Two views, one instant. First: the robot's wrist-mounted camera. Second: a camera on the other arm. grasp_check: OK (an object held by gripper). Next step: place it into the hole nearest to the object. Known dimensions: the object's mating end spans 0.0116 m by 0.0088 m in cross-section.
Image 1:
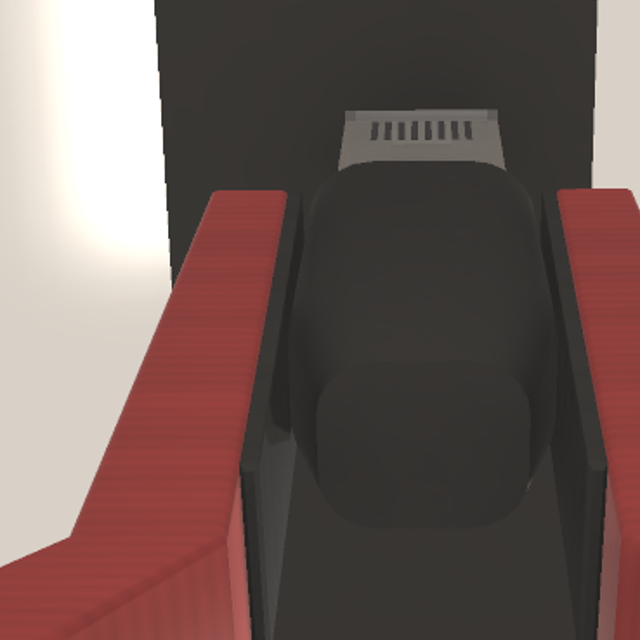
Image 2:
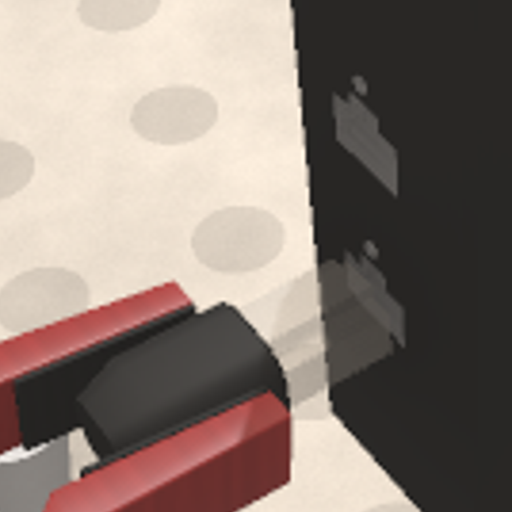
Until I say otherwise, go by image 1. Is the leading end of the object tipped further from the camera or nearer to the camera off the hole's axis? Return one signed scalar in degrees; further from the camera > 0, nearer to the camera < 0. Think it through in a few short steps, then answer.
If it were straight, the object would be seen about 23° from end-on
It's seen about 23° from end-on
Its tail end leans 23 - 23 = 0°
So: 0
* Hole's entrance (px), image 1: (421, 151)
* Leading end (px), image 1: (421, 159)
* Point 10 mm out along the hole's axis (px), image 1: (421, 206)
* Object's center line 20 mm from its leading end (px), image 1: (422, 288)
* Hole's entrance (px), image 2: (374, 298)
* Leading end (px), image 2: (363, 304)
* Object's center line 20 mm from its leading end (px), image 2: (221, 381)
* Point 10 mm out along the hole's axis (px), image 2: (305, 336)
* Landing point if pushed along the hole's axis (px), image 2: (374, 298)
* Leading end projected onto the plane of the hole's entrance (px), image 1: (421, 151)
